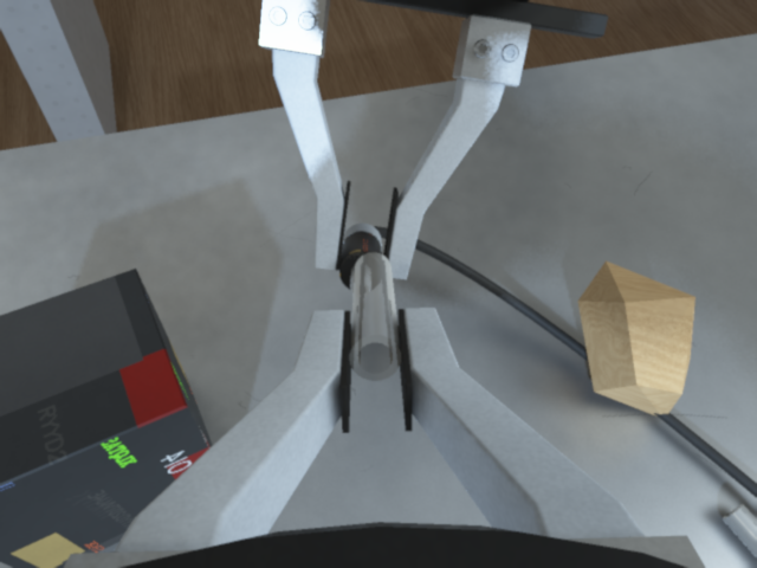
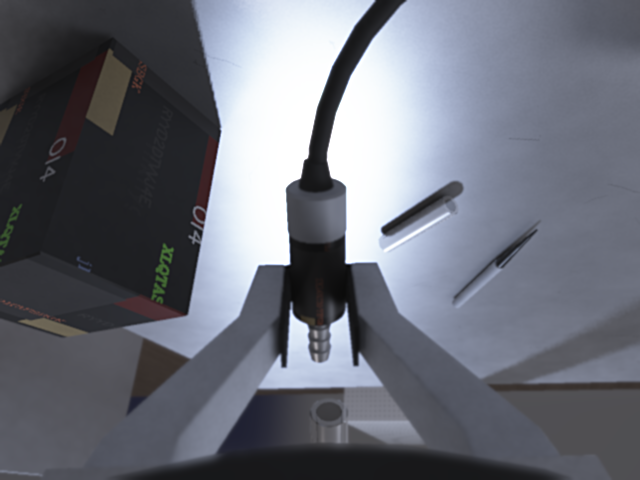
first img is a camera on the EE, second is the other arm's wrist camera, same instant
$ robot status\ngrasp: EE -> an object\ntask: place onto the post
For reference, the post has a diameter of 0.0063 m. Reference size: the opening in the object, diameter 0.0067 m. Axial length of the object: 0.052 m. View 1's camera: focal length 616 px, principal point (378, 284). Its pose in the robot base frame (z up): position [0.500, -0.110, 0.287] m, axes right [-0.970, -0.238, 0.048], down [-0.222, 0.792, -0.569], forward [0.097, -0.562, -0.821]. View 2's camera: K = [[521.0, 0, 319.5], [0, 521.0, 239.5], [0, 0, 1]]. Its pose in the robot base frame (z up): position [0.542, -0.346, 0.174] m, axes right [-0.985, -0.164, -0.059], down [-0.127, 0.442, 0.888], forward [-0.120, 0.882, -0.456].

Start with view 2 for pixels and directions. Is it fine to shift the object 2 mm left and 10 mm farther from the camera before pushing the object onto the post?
Yes. It's already straight, so go ahead.
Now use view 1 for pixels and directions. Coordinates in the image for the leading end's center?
(373, 269)
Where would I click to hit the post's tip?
(360, 290)
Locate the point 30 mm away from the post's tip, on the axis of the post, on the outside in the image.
(359, 334)
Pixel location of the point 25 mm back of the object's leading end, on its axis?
(374, 304)
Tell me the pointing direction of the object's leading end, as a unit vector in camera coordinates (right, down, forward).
[-0.02, -0.35, 0.94]
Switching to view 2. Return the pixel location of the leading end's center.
(329, 411)
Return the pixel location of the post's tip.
(319, 356)
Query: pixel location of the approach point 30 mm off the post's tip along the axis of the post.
(321, 435)
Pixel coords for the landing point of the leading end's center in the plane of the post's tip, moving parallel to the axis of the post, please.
(328, 383)
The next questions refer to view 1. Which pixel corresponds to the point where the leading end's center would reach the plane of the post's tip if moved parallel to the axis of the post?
(372, 258)
